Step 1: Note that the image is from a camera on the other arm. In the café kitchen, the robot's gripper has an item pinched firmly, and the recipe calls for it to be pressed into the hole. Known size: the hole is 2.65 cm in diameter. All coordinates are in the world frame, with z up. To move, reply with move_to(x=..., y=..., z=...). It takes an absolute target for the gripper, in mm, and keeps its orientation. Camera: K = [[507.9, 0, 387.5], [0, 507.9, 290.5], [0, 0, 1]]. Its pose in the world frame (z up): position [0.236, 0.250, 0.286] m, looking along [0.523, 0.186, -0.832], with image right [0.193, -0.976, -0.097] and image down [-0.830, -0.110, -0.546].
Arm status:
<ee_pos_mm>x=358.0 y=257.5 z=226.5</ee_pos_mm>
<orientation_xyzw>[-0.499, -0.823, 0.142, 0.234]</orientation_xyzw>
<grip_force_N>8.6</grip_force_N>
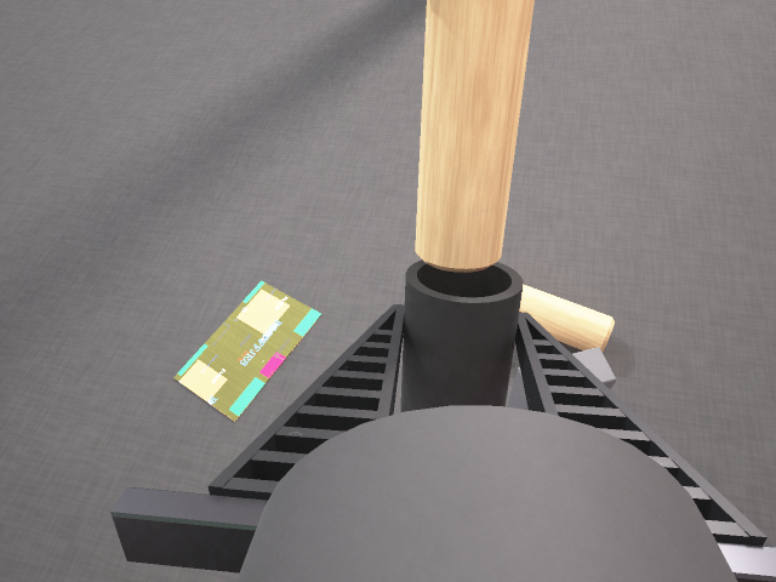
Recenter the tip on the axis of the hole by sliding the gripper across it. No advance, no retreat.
move_to(x=353.2, y=254.9, z=229.5)
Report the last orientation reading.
[-0.499, -0.823, 0.142, 0.234]
